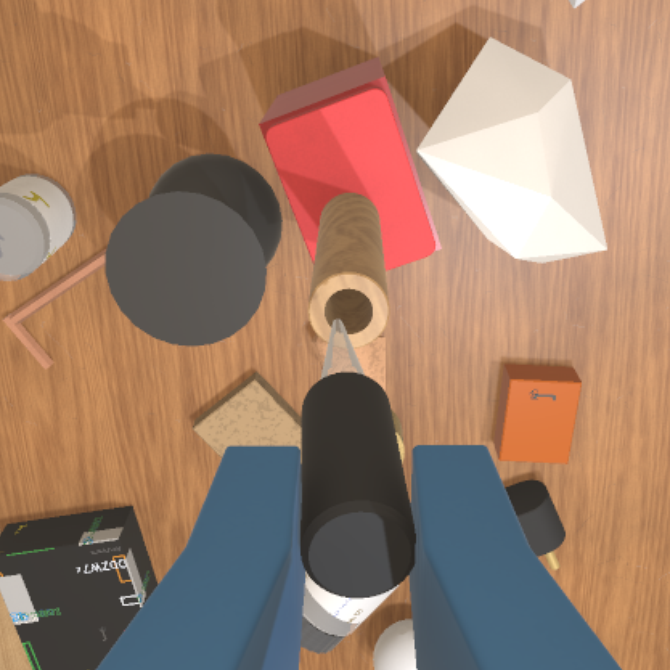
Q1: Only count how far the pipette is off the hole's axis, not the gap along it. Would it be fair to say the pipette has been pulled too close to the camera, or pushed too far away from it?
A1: pulled

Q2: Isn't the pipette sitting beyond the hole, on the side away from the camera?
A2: No

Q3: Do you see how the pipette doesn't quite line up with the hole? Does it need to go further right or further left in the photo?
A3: It needs to go further right.

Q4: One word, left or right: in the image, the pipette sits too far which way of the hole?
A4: left

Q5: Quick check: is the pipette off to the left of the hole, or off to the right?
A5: It's off to the left.

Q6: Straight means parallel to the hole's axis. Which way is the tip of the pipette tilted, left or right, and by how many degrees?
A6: Left, 3 degrees

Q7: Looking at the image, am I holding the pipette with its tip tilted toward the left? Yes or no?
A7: Yes

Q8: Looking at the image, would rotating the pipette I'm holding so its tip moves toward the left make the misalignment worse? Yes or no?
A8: Yes
